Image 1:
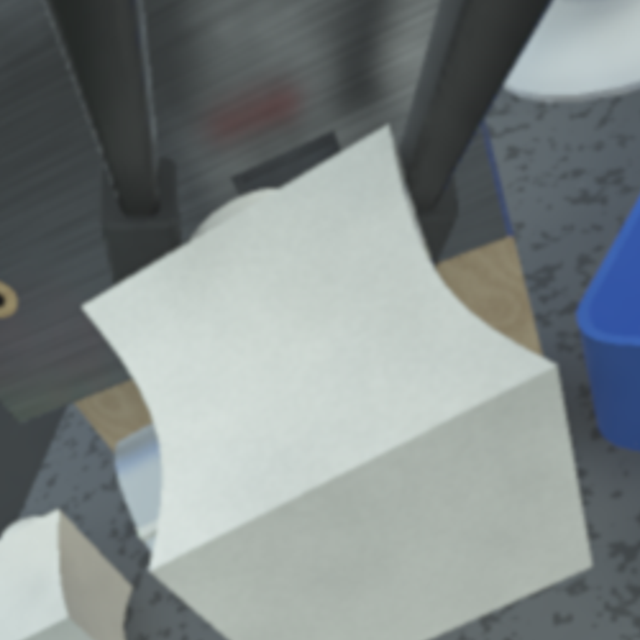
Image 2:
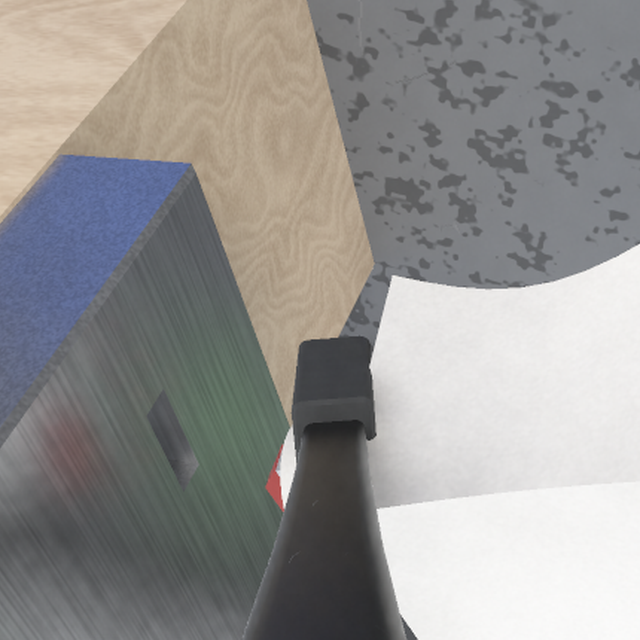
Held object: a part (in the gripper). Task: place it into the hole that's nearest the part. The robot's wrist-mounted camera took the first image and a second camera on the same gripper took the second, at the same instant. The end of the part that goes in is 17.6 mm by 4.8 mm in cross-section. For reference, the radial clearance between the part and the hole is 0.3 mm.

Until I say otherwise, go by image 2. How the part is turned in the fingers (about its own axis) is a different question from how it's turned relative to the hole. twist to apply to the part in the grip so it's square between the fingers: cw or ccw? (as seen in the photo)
cw
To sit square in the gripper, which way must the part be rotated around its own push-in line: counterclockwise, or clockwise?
It must be rotated clockwise, by 25 degrees.
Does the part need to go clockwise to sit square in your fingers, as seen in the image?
Yes
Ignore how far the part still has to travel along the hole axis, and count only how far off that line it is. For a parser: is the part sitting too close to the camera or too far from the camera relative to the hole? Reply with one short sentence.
It is too far from the camera.
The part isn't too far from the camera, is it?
Yes, it is.
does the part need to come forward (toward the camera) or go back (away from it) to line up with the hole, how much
forward, 4 mm
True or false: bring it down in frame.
False
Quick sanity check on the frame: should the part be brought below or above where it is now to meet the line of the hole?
Above
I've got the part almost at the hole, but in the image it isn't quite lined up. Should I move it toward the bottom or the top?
top
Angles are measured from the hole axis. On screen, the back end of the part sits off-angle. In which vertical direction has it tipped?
Up
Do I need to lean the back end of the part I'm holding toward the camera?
No.
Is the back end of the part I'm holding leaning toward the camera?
Yes.
